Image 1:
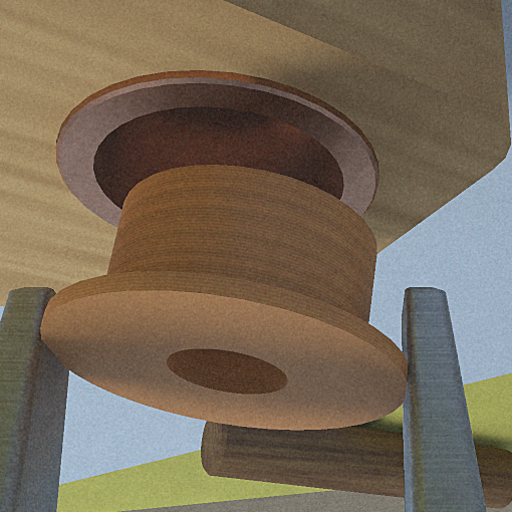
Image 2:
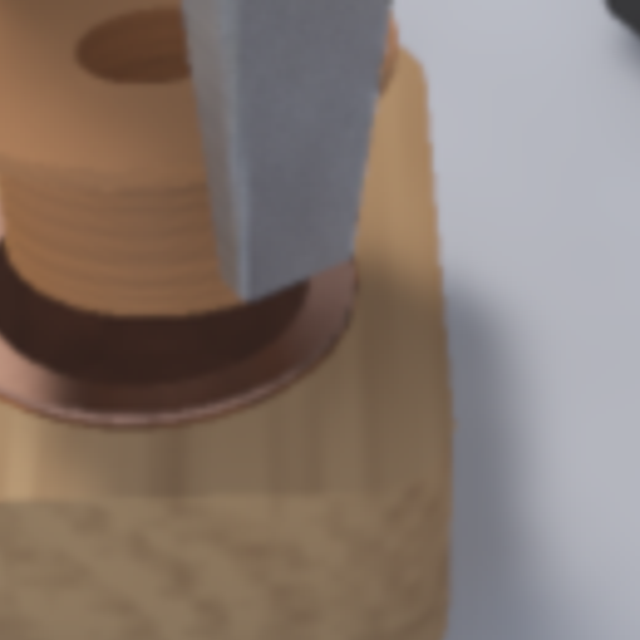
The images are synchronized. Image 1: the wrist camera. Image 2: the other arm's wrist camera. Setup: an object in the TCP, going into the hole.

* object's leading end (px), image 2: [175, 221]
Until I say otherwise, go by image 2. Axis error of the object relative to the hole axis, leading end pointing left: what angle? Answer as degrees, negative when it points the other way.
-2
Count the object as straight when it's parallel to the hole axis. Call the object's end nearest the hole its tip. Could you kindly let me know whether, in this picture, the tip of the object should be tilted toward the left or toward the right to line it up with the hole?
The tip should be tilted toward the left.
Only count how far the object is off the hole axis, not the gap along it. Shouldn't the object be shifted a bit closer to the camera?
No
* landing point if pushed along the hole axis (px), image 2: [181, 295]
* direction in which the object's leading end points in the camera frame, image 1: [0.12, -0.93, 0.35]
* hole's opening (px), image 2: [144, 277]
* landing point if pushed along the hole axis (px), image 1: [253, 177]
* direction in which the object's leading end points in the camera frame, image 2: [0.08, 0.77, 0.63]
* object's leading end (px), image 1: [251, 238]
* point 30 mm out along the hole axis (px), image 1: [208, 410]
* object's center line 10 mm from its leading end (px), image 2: [164, 122]
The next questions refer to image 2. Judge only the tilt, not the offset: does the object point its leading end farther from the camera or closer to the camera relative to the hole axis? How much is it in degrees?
6 degrees closer
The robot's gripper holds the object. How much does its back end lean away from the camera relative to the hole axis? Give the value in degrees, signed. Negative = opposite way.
6
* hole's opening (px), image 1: [220, 183]
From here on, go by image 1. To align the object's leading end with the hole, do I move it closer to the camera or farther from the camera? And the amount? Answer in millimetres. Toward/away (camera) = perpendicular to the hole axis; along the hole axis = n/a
2.0 mm farther
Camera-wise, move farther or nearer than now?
Farther
